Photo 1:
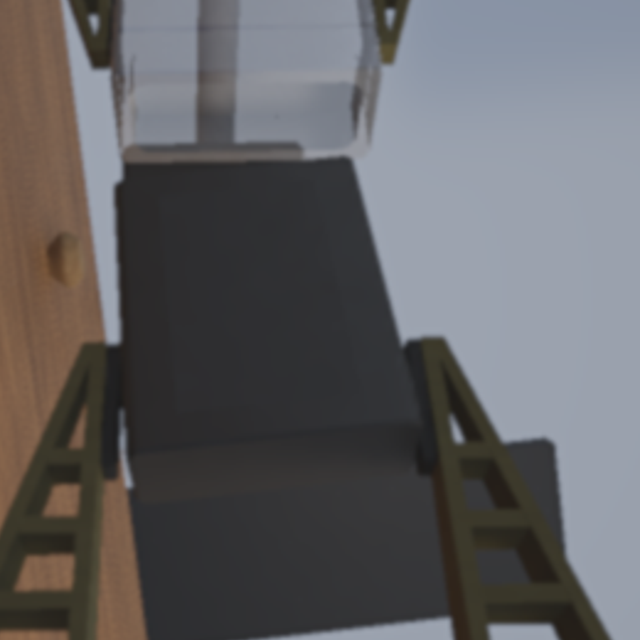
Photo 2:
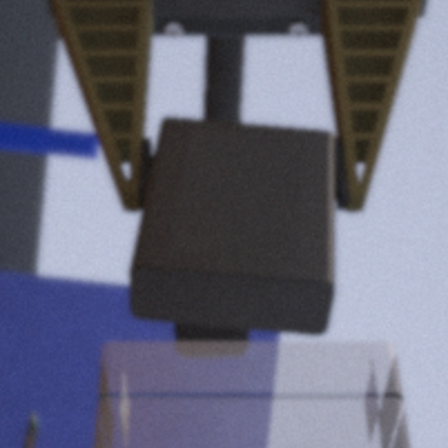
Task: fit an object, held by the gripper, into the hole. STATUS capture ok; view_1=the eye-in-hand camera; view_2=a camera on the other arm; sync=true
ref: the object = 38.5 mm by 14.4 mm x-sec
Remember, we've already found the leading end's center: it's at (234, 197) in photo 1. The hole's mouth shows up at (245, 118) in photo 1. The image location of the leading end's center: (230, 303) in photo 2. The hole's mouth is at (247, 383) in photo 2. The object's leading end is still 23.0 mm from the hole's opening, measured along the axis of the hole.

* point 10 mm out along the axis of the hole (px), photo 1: (247, 159)
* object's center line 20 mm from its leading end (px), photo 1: (249, 291)
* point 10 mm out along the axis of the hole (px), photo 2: (245, 338)
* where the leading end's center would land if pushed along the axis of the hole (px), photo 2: (231, 401)
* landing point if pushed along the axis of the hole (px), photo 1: (231, 97)
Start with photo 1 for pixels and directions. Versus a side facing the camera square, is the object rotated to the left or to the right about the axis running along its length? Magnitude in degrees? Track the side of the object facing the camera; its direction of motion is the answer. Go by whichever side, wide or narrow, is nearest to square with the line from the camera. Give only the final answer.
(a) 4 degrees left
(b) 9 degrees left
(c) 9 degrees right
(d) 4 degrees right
d
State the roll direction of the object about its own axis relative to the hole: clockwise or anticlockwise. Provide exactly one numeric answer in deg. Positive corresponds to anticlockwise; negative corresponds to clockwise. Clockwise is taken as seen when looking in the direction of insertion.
2
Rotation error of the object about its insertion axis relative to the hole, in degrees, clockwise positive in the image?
-2
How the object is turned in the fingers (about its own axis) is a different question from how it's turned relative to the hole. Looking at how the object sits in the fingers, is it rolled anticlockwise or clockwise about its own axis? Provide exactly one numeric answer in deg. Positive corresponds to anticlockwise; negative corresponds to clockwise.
3
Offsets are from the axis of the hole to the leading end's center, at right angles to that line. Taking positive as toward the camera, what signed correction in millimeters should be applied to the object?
-5 mm
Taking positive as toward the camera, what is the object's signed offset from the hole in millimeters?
+5 mm
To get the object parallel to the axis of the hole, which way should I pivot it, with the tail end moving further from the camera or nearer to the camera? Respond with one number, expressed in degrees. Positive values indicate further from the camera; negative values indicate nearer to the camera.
4
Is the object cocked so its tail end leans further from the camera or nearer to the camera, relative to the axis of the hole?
nearer
